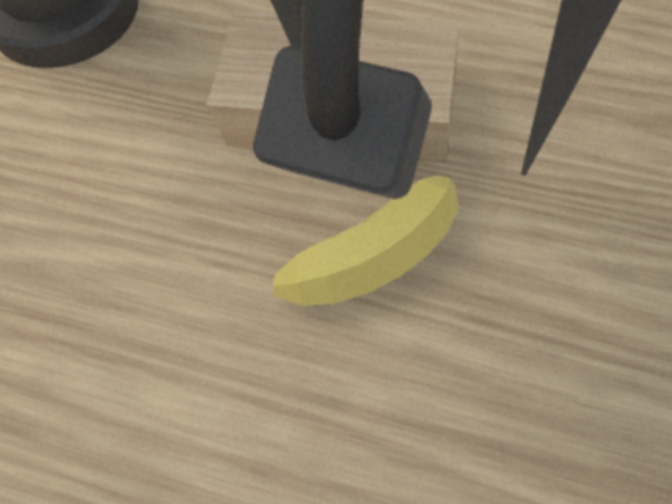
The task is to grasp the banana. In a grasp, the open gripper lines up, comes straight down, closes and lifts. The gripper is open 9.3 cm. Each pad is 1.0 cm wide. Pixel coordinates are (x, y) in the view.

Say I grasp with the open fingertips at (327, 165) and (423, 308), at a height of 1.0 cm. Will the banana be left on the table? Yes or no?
No
